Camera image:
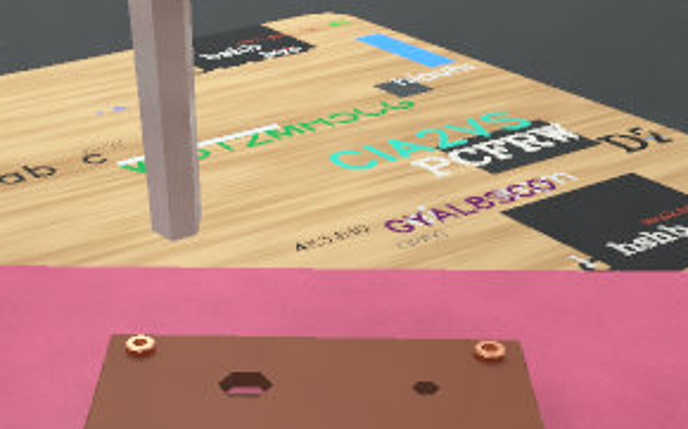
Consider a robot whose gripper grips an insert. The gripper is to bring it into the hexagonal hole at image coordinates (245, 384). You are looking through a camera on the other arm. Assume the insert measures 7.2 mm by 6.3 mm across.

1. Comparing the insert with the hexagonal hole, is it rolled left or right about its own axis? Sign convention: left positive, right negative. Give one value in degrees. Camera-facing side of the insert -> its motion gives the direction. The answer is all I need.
-23
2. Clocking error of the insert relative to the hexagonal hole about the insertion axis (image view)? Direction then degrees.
CCW 23 deg
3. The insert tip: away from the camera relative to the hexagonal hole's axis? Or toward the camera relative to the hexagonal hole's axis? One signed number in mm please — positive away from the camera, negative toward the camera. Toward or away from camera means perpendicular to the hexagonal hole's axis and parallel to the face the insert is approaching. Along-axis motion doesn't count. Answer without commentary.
+0.7
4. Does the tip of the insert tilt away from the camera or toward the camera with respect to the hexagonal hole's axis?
Away
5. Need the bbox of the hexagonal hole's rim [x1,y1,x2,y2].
[218, 372, 271, 397]
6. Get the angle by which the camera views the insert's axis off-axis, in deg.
47°
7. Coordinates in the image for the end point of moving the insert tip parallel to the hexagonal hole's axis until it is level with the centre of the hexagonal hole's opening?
[183, 383]
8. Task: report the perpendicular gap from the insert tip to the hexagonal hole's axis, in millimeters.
9.3 mm
